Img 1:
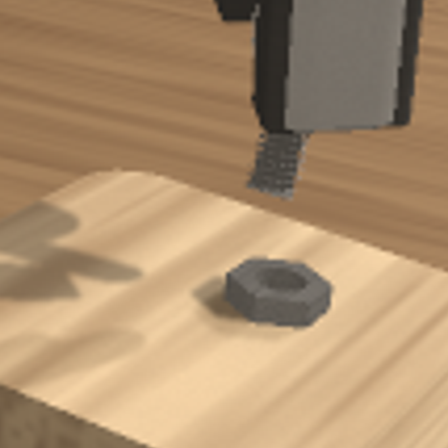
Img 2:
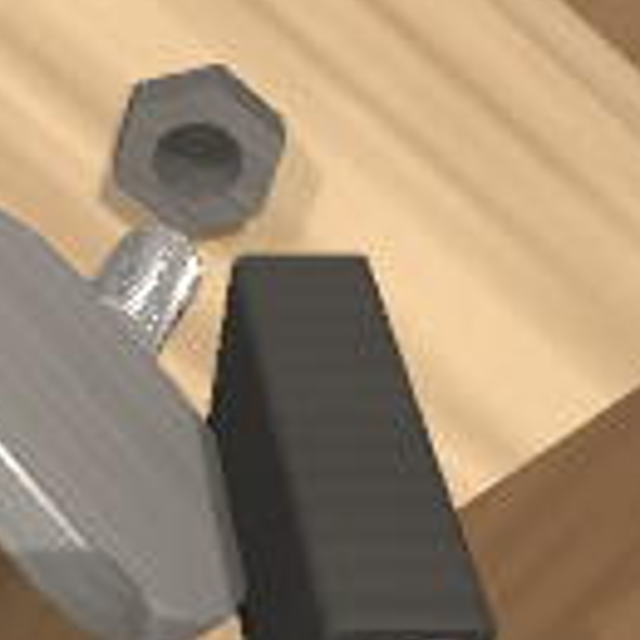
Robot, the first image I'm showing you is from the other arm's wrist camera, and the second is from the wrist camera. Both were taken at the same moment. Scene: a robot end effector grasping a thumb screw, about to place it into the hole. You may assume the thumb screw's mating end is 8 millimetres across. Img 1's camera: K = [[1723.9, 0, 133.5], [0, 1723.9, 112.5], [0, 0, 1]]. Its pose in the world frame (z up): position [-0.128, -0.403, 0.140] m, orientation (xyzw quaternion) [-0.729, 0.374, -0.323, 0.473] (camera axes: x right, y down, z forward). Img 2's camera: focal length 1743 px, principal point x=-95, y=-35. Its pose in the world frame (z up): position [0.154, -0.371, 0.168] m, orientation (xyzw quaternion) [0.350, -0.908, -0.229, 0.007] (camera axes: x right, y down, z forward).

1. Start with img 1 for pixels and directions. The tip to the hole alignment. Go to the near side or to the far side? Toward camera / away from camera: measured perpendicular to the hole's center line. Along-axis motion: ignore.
Near side
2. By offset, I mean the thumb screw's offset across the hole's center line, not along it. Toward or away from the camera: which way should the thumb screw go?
Toward the camera
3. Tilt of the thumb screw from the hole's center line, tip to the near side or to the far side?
Near side
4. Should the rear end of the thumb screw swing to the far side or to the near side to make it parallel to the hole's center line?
Near side
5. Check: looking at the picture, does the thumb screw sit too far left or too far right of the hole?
Too far left
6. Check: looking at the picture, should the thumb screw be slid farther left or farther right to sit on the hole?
Farther right
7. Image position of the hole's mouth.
x=280, y=279
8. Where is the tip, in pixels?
x=269, y=192
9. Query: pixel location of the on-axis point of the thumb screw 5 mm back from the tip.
x=277, y=160
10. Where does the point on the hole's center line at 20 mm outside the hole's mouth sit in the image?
x=299, y=158
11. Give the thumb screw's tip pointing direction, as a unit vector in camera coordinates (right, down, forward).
[-0.27, 0.96, 0.07]
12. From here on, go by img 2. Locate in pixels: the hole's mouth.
x=197, y=161
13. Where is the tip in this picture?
x=158, y=266
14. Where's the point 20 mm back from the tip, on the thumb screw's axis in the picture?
x=92, y=361
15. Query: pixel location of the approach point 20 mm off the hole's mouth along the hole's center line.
x=198, y=289
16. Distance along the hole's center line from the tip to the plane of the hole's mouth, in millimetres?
13.0 mm
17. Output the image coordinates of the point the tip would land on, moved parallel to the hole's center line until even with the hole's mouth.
x=161, y=186
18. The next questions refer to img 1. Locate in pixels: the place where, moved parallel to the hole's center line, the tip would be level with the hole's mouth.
x=256, y=269
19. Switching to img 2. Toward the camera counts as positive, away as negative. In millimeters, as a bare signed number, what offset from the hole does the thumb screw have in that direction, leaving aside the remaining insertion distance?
-2.8
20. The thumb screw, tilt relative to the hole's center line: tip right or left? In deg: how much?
13° right
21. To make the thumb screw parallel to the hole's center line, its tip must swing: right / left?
Left
